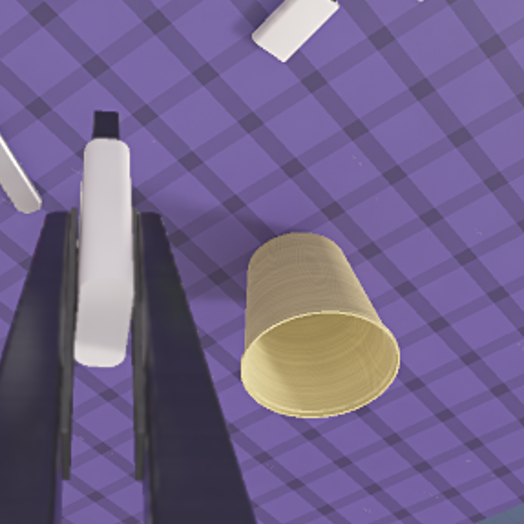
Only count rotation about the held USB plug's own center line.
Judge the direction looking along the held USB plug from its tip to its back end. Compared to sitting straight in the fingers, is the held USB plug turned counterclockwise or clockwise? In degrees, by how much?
counterclockwise, 5 deg

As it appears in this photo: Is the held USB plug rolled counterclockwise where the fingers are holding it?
no
